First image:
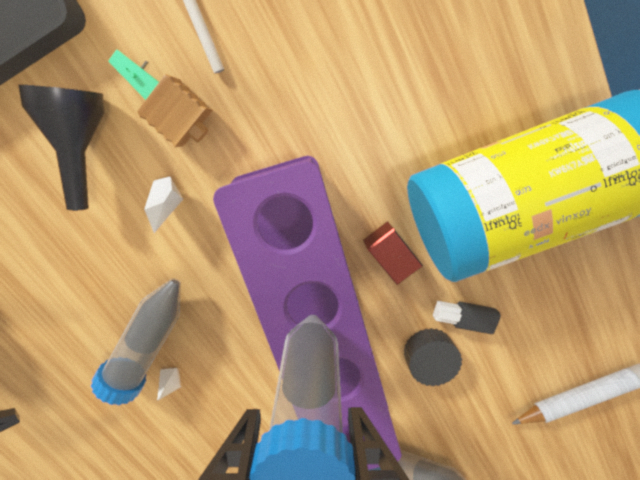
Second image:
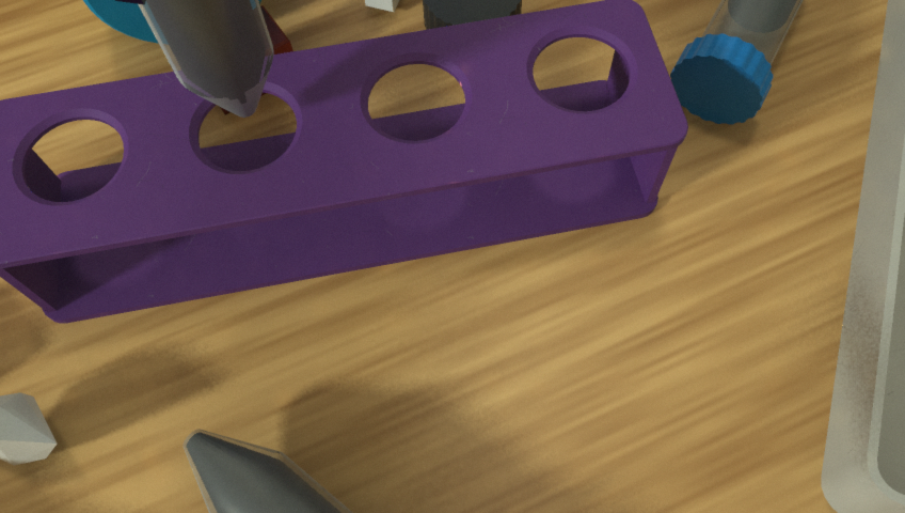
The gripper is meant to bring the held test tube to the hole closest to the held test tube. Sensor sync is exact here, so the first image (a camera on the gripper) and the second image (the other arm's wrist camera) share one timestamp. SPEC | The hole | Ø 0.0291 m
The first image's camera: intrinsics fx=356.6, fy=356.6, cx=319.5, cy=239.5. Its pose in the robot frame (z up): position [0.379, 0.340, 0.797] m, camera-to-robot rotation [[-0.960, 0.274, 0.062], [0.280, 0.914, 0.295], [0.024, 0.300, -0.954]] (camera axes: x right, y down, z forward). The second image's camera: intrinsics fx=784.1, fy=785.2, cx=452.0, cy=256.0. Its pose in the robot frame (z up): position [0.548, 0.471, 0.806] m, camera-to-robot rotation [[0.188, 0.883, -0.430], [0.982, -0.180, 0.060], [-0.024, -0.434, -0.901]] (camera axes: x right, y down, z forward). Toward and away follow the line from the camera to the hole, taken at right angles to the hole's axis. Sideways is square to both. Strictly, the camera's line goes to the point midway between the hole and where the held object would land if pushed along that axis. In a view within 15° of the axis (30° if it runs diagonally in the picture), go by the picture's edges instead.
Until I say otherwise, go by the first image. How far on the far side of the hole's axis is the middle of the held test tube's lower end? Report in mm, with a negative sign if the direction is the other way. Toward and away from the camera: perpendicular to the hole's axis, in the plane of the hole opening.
2.3
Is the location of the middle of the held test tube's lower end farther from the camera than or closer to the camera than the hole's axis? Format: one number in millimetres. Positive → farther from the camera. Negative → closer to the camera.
2.3
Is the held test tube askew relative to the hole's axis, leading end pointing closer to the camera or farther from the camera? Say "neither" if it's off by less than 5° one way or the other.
neither
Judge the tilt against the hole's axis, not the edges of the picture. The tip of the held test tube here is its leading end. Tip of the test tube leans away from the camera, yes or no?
No
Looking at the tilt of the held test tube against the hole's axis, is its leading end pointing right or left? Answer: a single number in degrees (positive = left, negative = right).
-2.2
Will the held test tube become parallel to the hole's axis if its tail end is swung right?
yes
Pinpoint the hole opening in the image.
x=312, y=308
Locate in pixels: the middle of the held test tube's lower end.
x=312, y=319
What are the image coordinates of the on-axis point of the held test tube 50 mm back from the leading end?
x=308, y=386
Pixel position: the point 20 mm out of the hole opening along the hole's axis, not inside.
x=313, y=327
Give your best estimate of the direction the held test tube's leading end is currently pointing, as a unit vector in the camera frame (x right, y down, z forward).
[0.01, -0.33, 0.95]
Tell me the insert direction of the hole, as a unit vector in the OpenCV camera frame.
[-0.02, -0.30, 0.95]
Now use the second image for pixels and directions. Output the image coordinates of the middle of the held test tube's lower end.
x=245, y=107
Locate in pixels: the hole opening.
x=245, y=125
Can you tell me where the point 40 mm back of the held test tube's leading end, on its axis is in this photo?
x=203, y=10
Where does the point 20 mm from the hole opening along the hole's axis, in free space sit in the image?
x=226, y=82
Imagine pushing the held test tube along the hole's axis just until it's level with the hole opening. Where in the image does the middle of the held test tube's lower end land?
x=253, y=126
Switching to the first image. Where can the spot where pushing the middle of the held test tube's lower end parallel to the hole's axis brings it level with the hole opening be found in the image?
x=312, y=311
